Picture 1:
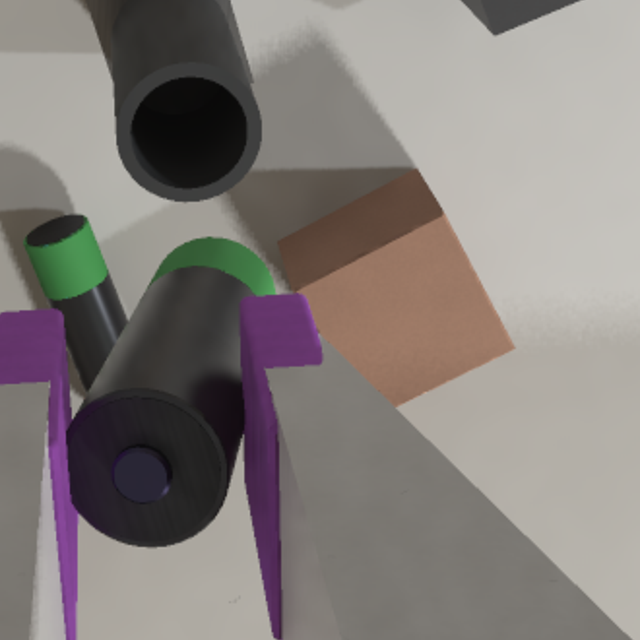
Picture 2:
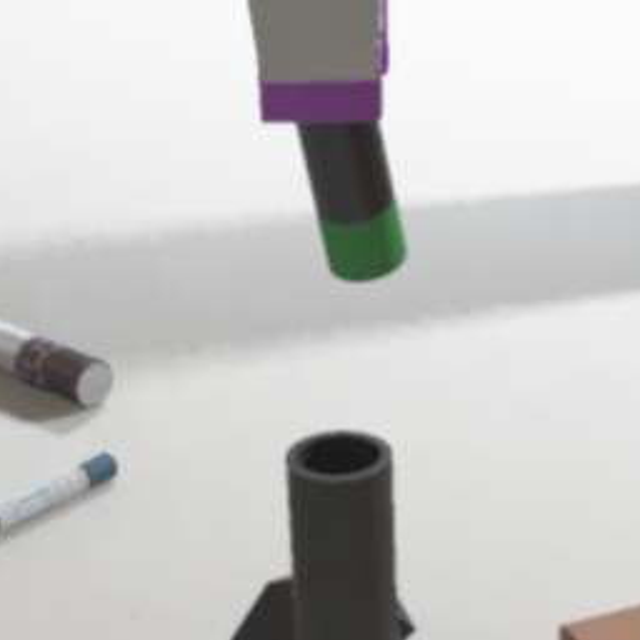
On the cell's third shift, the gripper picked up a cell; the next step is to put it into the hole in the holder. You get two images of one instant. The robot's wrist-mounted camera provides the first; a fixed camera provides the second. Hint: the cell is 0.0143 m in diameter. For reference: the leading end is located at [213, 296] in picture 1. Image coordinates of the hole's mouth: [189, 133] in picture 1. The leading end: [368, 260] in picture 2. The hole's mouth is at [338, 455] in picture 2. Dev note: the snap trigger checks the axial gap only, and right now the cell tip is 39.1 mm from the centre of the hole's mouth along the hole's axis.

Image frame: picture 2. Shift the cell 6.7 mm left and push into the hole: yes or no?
No. Tilt the cell's tail end 9 deg right and 10 deg to the far side, pivoting on its leading end. Then make that move, and guide it straight in.

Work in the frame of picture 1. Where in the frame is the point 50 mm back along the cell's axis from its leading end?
[143, 470]

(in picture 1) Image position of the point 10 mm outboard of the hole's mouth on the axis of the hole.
[193, 157]

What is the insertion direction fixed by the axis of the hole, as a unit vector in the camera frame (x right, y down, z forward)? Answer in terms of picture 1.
[0.01, -0.41, 0.91]

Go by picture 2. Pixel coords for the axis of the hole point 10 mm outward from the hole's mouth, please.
[336, 407]

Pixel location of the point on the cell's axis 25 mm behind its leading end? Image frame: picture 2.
[341, 140]

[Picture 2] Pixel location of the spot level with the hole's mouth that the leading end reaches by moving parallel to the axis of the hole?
[374, 454]

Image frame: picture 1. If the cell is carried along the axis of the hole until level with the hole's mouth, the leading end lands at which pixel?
[191, 179]
